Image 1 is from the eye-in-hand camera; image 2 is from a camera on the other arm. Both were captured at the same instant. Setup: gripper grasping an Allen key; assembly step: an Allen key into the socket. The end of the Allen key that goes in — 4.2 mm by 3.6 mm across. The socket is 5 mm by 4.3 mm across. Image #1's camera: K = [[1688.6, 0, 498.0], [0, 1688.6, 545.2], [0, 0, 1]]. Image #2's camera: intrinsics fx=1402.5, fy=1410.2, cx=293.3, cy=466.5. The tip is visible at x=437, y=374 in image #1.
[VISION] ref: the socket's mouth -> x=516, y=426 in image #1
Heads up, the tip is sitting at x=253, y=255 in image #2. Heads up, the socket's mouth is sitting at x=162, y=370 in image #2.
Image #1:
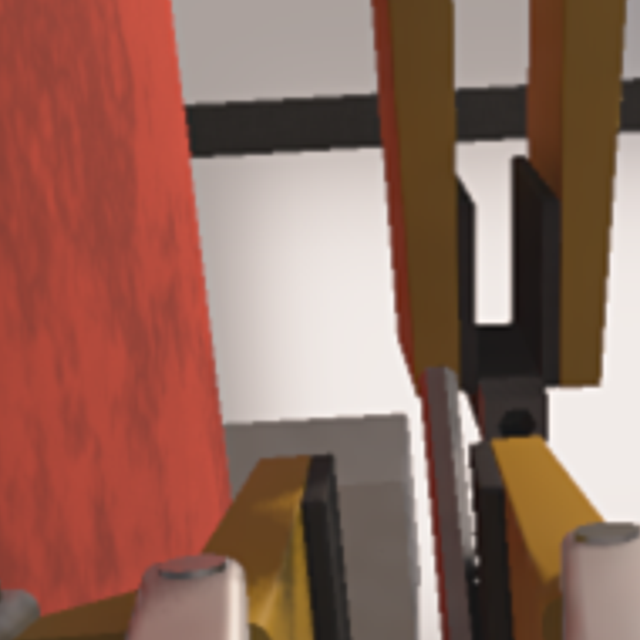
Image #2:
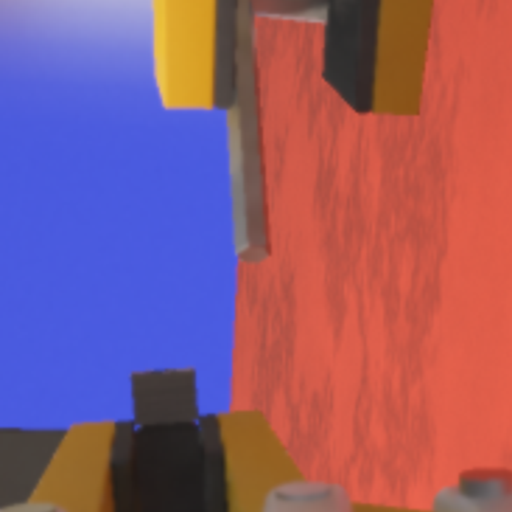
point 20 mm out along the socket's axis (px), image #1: x=547, y=507
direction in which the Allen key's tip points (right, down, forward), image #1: [-0.10, -0.88, 0.47]
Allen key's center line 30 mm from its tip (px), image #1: x=460, y=624
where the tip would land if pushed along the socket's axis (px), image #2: x=261, y=370
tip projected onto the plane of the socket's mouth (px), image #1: x=423, y=328
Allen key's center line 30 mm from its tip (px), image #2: x=239, y=40

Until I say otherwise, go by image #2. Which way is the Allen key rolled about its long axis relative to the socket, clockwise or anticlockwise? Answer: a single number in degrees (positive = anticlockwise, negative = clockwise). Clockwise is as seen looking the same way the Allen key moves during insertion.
10

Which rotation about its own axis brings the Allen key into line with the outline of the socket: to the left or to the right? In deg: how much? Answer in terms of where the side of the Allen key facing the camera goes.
left, 10 deg

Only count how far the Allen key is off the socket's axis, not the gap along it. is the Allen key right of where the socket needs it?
yes

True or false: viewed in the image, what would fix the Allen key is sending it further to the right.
False

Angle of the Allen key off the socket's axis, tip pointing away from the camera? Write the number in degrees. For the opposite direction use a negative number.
-31

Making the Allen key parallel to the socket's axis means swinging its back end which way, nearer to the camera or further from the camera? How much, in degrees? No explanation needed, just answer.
nearer, 31 deg
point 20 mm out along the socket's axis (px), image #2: x=149, y=202

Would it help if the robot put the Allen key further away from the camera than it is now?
Yes

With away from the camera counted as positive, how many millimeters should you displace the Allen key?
13.0 mm

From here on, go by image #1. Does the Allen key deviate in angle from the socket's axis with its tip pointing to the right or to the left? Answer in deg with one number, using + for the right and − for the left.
11

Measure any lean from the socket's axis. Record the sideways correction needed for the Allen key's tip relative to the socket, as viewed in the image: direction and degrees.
Left, 11°

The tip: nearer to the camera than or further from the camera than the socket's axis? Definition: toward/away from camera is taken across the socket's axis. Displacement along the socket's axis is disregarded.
nearer

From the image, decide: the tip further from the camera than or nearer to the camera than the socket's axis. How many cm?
nearer, 1.59 cm
